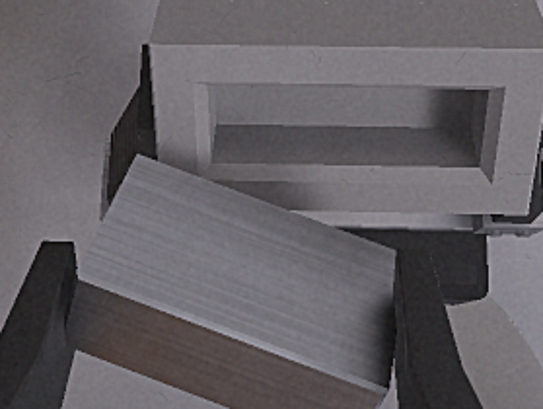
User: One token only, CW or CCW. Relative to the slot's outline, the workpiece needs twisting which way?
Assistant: CCW

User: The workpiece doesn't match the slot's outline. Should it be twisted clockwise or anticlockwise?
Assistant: anticlockwise

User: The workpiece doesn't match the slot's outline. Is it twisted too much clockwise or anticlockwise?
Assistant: clockwise

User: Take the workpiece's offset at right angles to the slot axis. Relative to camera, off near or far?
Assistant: Far

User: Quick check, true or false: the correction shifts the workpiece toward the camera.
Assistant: True

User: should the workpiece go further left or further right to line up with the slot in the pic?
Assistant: further right

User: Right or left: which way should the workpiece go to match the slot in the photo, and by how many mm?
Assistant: Right, 13.7 mm

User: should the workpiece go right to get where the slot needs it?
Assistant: yes

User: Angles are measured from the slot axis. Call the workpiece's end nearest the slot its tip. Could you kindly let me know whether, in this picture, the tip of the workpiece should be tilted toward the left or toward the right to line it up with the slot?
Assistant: The tip should be tilted toward the left.

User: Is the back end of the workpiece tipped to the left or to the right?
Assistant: left

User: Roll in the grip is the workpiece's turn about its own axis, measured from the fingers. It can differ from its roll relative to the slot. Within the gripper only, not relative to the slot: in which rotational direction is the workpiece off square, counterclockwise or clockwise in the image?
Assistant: Clockwise

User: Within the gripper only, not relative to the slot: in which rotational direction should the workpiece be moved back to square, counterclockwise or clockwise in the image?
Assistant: Counterclockwise

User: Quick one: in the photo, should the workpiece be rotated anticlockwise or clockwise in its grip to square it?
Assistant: It should be rotated anticlockwise in its grip.
